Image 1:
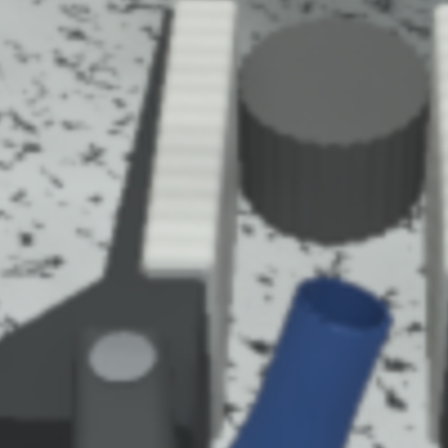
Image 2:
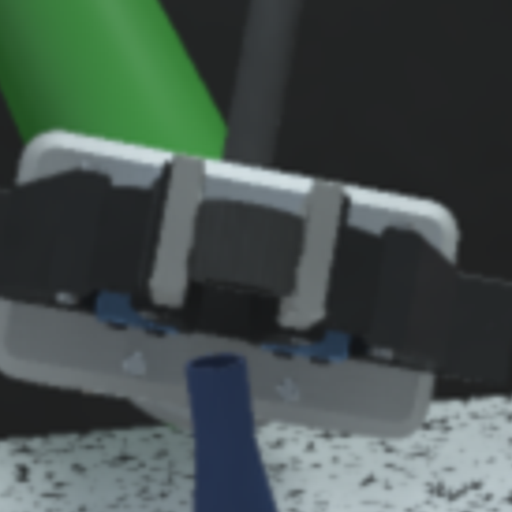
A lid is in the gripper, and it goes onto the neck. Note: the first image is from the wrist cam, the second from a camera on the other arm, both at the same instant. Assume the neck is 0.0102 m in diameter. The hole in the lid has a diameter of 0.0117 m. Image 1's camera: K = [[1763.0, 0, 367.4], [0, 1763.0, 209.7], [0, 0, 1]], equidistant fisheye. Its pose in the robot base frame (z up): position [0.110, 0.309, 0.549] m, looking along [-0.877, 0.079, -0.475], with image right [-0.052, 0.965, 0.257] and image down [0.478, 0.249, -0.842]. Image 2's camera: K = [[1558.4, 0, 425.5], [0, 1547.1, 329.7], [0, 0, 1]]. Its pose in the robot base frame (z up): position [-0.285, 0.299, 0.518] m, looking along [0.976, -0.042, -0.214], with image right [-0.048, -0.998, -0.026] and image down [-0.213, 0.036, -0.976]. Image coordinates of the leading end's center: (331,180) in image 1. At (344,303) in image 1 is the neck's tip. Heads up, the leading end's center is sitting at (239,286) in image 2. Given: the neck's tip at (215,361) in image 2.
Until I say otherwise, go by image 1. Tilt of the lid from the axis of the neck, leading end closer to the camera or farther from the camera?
Farther
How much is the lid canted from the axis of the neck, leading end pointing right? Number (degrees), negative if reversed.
13
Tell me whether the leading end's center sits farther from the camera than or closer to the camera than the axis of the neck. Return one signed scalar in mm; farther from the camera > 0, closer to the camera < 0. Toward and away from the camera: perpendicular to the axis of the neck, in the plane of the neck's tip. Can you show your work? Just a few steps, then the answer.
Image 1: leading end at (331,180), neck at (344,303)
Image 2: leading end at (239,286), neck at (215,361)
Let g be the gap along the axis, d the offset away from image 1's camera, and s the offset to the right in image 1
s ≈ -5.3 mm
In image 1 it looks 10.4 mm out along the axis: 0.88 g + 0.47 d + 0.01 s = 10.4
In image 2 it looks 11.7 mm out along the axis: 0.96 g - 0.26 d + 0.06 s = 11.7
Solving: g = 12.3 mm, d = -0.8 mm
So: -0.8
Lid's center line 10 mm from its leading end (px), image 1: (333,100)
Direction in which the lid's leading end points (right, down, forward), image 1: [-0.03, 0.71, 0.71]
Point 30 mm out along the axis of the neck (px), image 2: (192,182)
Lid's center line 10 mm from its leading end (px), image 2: (249,226)
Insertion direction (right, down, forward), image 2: [0.08, 0.96, 0.27]
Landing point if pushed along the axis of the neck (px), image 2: (248,358)
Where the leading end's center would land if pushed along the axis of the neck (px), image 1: (292,288)
